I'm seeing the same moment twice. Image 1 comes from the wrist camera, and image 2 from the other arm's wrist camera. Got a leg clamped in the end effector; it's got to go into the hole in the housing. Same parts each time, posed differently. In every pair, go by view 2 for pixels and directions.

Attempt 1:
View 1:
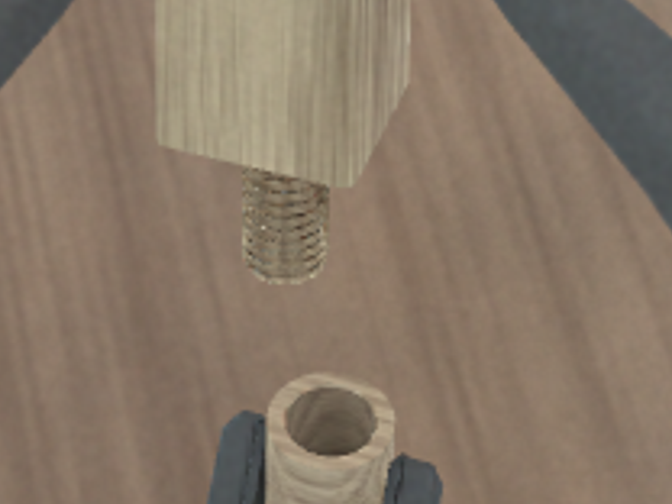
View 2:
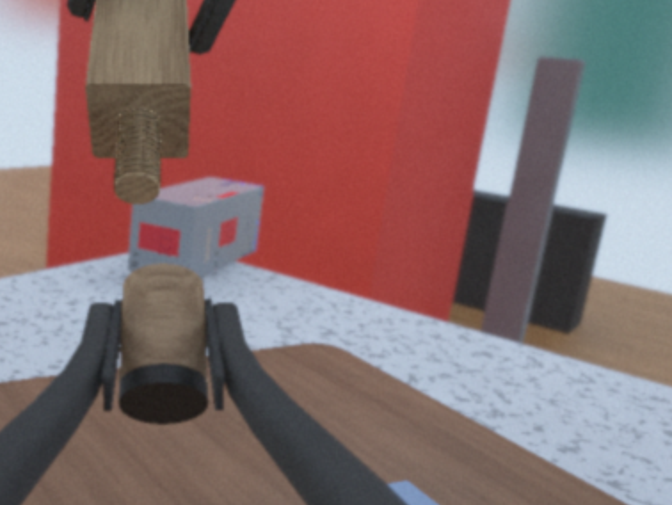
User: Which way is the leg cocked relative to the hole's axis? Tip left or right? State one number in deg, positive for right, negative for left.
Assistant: -0.3
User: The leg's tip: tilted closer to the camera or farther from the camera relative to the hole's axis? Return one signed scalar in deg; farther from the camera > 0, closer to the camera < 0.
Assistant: 1.1
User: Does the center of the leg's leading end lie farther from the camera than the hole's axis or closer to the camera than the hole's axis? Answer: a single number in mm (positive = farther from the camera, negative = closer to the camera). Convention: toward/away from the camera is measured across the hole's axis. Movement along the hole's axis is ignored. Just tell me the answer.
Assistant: -2
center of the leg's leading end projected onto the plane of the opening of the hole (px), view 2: x=134, y=281
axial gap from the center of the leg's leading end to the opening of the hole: 23 mm

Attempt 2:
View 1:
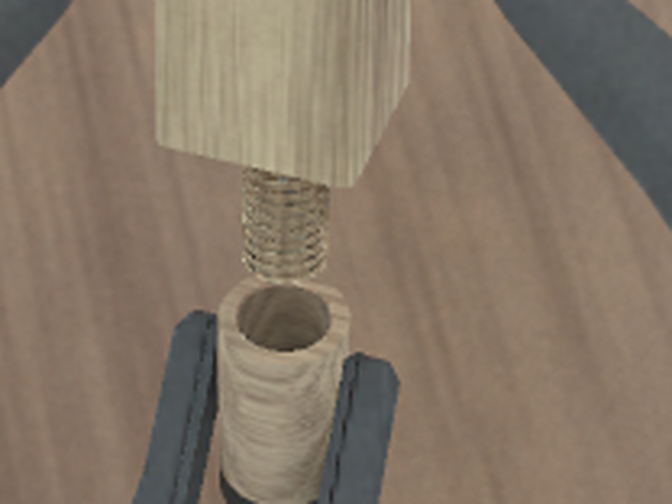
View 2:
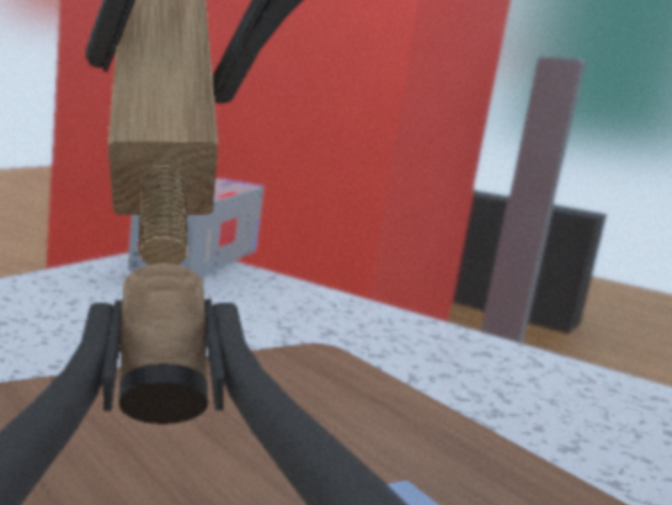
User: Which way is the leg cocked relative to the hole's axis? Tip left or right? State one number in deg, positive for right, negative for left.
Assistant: 0.0
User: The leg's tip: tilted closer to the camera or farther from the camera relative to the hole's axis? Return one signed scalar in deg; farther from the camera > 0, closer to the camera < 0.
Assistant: 0.0
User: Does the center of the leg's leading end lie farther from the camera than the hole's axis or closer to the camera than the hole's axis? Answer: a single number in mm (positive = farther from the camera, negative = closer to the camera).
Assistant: 0
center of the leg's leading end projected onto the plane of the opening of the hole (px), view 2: x=163, y=288
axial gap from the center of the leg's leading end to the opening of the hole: 8 mm

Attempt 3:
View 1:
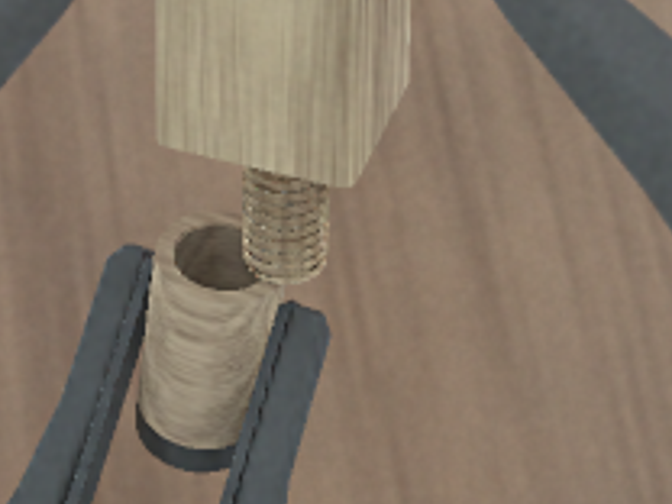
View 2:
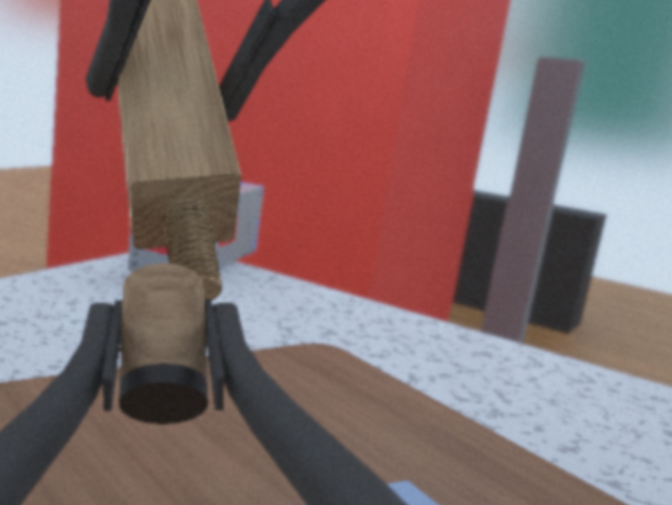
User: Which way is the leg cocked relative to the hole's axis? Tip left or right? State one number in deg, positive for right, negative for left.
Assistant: 6.4
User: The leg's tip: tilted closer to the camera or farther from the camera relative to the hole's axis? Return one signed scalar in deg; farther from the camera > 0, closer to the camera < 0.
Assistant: 2.2
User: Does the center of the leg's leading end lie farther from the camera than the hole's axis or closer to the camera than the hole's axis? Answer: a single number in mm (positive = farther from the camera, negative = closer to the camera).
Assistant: 3
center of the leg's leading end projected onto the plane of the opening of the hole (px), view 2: x=198, y=295
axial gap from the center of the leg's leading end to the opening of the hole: 1 mm

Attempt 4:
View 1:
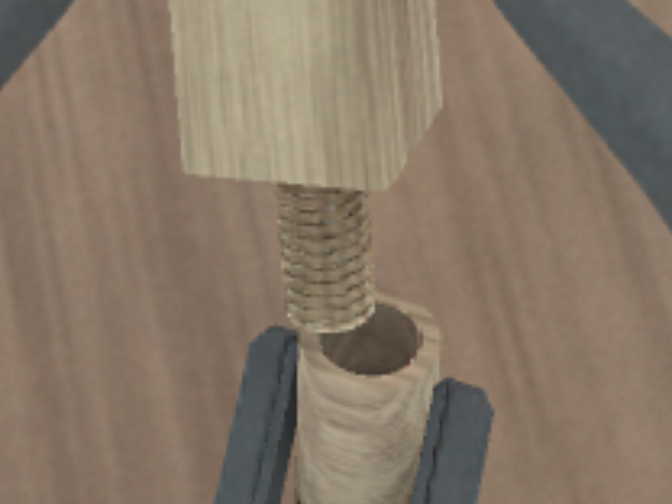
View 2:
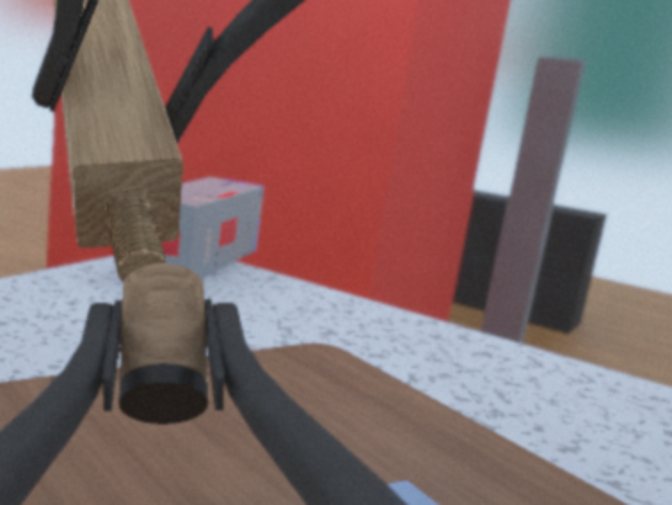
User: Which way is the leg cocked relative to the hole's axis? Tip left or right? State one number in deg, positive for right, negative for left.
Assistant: 9.1
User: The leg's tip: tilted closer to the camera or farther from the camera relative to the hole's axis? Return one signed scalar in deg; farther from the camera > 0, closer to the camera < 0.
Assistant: -8.8
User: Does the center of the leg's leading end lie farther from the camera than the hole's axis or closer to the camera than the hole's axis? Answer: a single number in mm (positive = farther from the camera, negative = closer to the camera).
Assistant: -1
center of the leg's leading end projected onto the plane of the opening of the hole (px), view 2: x=142, y=284
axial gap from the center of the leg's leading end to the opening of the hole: 3 mm

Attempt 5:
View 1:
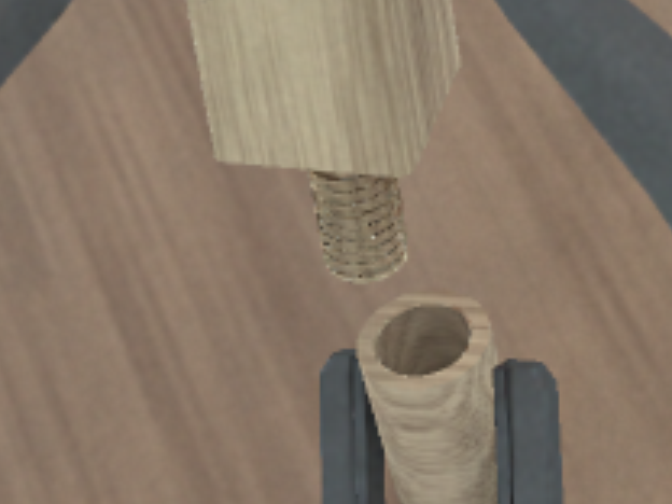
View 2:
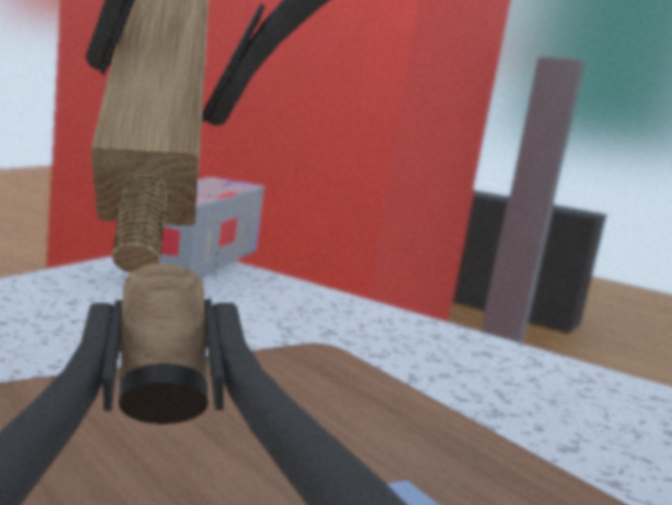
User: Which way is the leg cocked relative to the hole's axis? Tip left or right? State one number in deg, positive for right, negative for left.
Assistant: -4.9
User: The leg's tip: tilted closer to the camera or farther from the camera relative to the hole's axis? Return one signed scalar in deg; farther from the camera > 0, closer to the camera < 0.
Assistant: -1.2
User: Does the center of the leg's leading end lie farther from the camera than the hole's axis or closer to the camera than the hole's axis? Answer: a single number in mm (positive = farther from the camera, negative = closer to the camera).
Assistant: 3
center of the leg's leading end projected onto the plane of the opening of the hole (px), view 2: x=134, y=296
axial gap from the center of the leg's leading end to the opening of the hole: 9 mm
